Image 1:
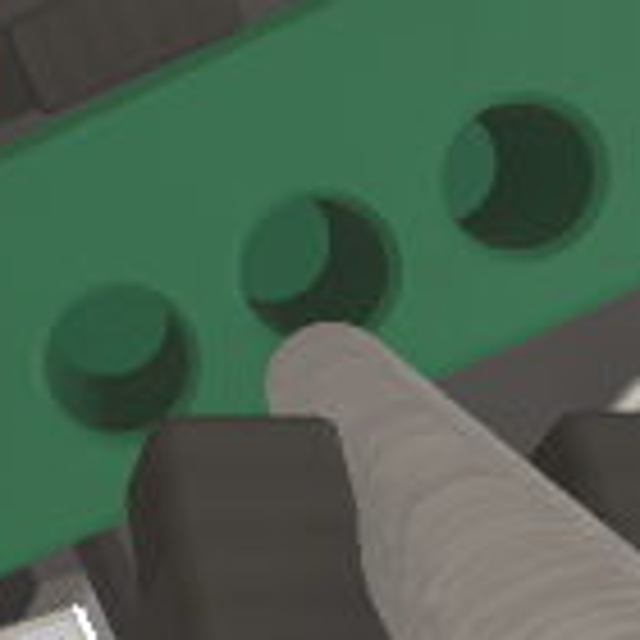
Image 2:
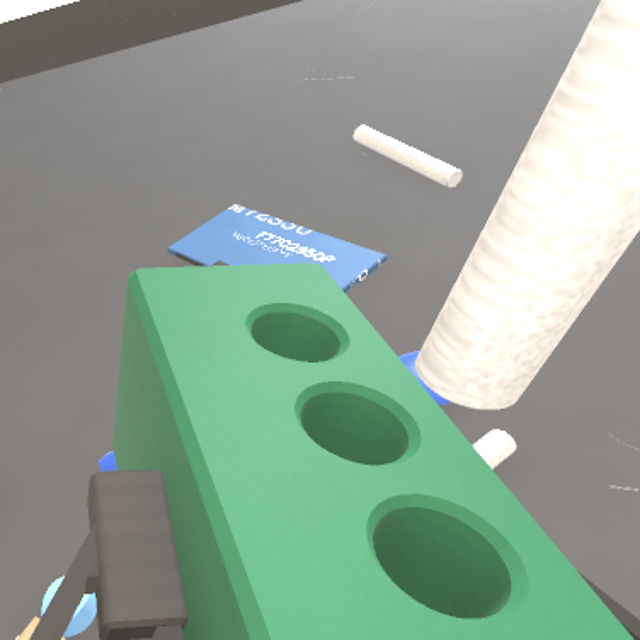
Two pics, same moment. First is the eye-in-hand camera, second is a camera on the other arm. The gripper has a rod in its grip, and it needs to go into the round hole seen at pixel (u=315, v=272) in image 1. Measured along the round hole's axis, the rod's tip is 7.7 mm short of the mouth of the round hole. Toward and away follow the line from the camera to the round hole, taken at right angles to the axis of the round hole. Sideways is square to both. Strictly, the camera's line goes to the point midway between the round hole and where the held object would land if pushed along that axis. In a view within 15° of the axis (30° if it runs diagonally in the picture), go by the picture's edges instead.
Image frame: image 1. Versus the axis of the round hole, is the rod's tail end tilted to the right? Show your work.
Tip at [330, 384]
50 mm back along its center line: [496, 586]
If it were straight, that would be at [542, 605]
The difference has a component of 46.2 px to the left
At about 26.55 px/mm, that's 46.2 / 26.55 = 1.7 mm
Its tail end leans asin(1.7 / 50) = 2° that way, so its tip points to the right
So: No
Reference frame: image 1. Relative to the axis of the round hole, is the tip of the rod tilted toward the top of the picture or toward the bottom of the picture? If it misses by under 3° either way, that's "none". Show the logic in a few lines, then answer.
Tip at [330, 384]
50 mm back along its center line: [496, 586]
If it were straight, that would be at [542, 605]
The difference has a component of 17.3 px toward the top of the picture
At about 25.08 px/mm, that's 17.3 / 25.08 = 0.7 mm
Its tail end leans asin(0.7 / 50) = 1° that way, so its tip points toward the bottom of the picture
So: none
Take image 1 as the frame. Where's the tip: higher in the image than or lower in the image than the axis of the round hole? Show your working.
Tip at [330, 384], round hole at [315, 272]
Gap along the axis ≈ 7.7 mm
Pushed straight in, it lands at [313, 366]
Its miss has a component of 94.6 px toward the bottom of the picture
Scale that way ≈ 13.18 px/mm
Offset = 94.6 / 13.18 = 7.2 mm
So: Lower
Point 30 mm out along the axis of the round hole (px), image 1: [398, 326]
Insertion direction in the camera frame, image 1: [0.08, -0.09, 0.99]
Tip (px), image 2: [464, 379]
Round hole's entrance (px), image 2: [356, 420]
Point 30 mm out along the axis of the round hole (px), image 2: [502, 114]
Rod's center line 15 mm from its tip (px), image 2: [554, 231]
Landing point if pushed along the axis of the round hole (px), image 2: [429, 437]
